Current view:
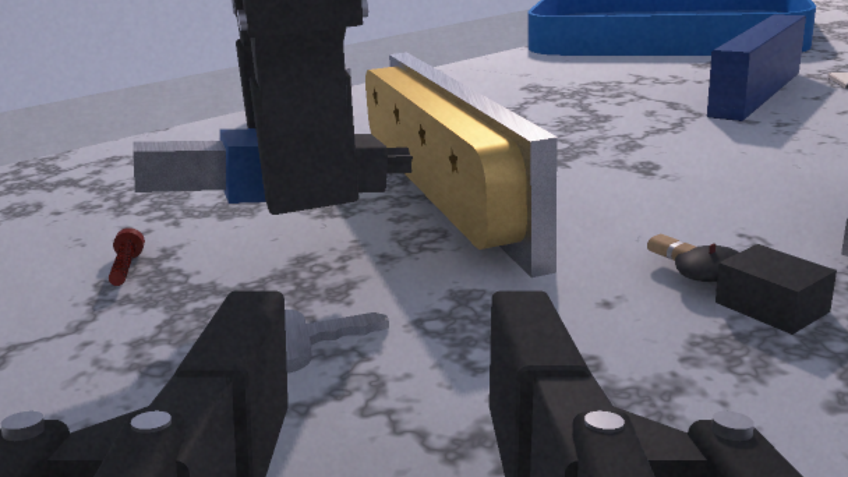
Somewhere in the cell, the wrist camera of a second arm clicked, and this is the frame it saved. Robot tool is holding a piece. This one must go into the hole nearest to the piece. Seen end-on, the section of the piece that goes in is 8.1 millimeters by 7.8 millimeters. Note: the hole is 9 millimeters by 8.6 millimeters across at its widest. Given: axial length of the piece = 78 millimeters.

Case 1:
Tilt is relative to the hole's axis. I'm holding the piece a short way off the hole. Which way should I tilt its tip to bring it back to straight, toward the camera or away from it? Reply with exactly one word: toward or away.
toward
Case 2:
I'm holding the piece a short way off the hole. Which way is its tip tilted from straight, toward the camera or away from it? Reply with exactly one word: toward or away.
away
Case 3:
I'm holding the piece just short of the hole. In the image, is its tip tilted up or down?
Down
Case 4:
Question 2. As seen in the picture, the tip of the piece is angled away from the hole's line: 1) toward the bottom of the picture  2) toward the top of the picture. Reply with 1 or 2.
1
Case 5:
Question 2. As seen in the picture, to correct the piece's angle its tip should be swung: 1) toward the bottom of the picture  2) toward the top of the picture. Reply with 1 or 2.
2
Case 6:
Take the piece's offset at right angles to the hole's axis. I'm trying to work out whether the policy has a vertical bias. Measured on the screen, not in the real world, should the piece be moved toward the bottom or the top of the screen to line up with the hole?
Bottom
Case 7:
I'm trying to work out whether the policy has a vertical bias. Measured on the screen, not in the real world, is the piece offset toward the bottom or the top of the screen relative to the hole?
Top
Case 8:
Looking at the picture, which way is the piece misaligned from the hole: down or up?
Up
